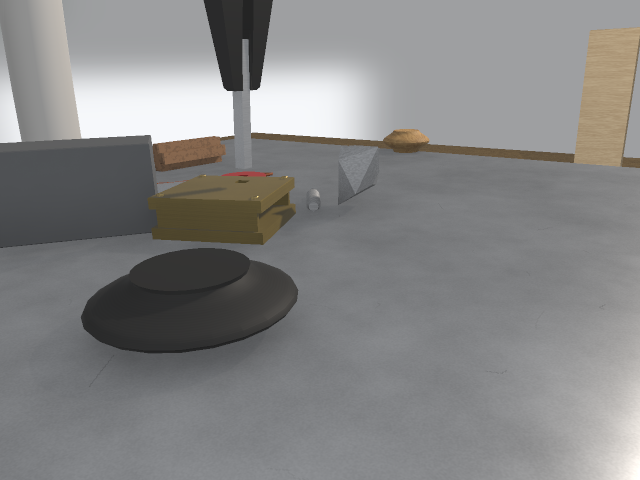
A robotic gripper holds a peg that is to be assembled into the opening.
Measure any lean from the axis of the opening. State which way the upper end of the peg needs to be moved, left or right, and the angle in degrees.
Left, 2 degrees
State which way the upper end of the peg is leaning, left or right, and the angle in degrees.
Right, 2 degrees
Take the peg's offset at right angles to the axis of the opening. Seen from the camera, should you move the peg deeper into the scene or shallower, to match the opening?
Deeper
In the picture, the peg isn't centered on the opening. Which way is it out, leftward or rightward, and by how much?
Rightward, 1.8 mm
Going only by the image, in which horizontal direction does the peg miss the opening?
Rightward
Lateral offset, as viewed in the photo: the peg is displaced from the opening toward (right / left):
Right
